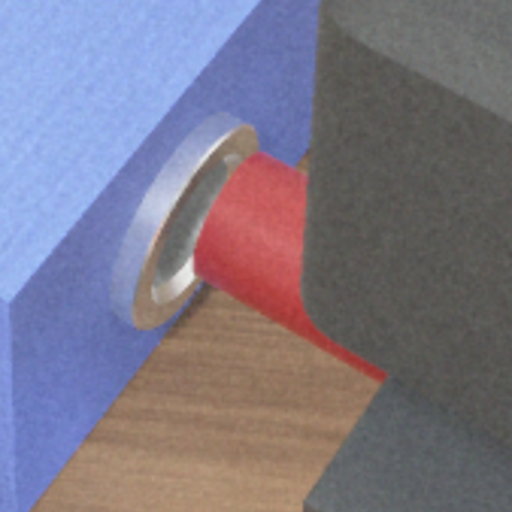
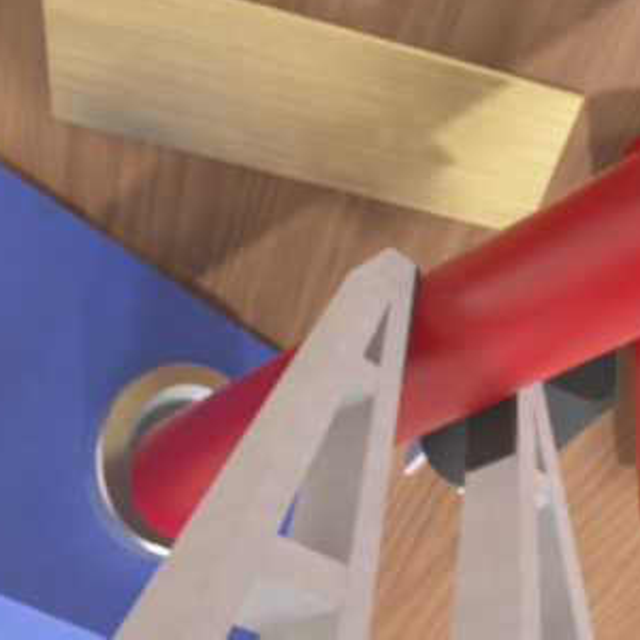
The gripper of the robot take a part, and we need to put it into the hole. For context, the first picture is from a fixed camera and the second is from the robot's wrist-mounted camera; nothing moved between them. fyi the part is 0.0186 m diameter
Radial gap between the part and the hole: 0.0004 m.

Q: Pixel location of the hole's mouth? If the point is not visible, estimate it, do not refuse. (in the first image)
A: (198, 229)
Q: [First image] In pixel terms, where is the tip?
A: (230, 213)
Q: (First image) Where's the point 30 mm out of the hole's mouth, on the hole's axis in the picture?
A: (393, 341)
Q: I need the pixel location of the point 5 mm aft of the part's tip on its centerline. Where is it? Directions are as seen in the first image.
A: (262, 232)
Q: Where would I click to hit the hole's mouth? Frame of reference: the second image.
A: (191, 451)
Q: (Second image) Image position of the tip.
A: (186, 473)
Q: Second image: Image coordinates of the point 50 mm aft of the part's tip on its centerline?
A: (415, 357)
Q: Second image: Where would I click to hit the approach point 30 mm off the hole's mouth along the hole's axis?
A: (312, 388)
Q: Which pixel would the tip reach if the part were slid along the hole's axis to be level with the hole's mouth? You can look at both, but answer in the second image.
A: (171, 481)
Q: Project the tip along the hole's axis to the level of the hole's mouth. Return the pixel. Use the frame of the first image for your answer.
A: (204, 199)
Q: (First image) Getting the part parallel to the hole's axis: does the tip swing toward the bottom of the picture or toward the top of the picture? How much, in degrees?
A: 0°
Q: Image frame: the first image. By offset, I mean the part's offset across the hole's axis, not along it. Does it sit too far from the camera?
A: No.
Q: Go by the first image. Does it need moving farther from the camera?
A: Yes.
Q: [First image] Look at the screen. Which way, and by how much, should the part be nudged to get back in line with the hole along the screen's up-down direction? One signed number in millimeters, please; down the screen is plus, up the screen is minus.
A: +3.8 mm
